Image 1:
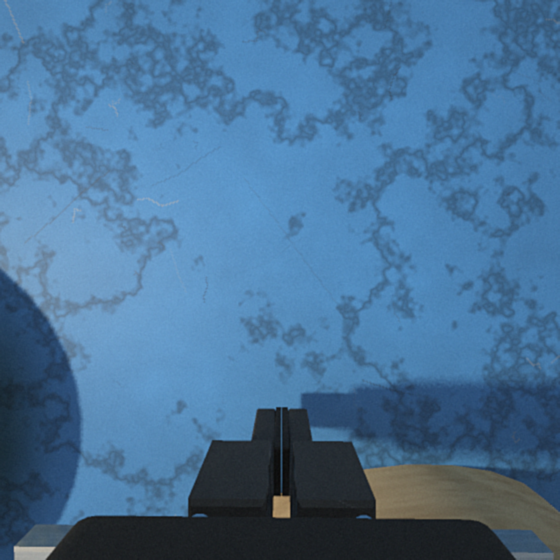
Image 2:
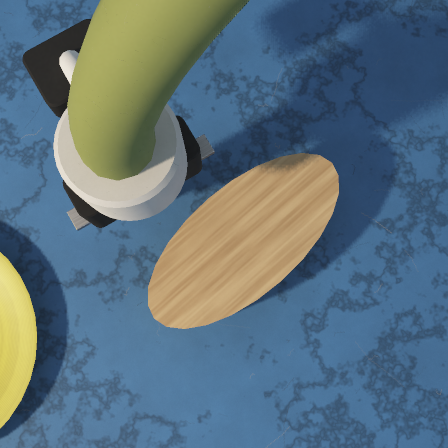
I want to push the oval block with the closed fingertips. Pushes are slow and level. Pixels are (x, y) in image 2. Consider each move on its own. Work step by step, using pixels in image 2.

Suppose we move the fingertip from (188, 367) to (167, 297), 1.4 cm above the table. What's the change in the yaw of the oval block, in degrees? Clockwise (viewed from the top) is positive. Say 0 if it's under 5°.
Center of mass: (243, 242)
Looking along the push, its line passes 6.9 cm left of the center of mass.
Pushing on the left turns it clockwise.
Answer: 21

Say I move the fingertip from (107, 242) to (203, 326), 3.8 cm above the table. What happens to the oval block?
Center of mass: (243, 242)
Looking along the push, its line passes 6.8 cm right of the center of mass.
Pushing on the right turns it counterclockwise.
Answer: It slides, and turns counterclockwise by about 30° (seen from above).

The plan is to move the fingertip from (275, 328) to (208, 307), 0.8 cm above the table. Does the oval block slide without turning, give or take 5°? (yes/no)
Center of mass: (243, 242)
Looking along the push, its line passes 5.5 cm left of the center of mass.
Pushing on the left turns it clockwise.
Answer: no

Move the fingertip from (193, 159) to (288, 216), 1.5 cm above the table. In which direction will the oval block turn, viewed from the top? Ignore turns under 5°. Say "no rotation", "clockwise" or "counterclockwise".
Center of mass: (243, 242)
Looking along the push, its line passes 3.7 cm left of the center of mass.
Pushing on the left turns it clockwise.
Answer: clockwise
